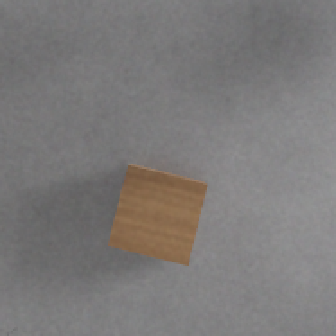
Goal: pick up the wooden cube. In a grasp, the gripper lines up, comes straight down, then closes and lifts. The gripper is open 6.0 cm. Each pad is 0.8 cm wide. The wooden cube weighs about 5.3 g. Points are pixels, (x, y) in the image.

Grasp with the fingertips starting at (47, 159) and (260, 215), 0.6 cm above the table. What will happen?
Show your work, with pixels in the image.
Way in: clear.
The fingers overlap it by 1.5 cm from their tips.
Width at the pads: 2.0 cm
Once gripped, the pads press on it head-on.
Weight: about 5.3 g
Center of mass: (158, 211), 0.6 cm horizontally from the middle of where it's gripped
The pads can hold that.
Answer: It's held firmly, and lifts cleanly.
